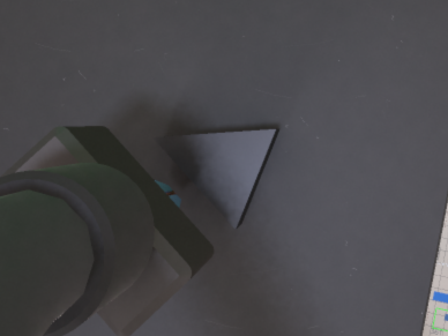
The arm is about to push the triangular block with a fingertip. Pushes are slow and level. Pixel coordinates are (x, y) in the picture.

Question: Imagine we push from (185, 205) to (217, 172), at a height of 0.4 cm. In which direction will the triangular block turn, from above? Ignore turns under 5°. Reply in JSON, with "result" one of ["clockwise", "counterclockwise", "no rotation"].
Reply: {"result": "no rotation"}
